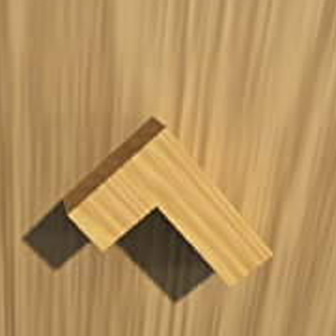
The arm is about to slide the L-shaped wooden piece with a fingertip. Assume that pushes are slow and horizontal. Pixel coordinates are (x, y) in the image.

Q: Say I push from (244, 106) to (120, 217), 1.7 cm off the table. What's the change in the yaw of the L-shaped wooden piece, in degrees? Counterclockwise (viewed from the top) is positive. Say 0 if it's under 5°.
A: 46
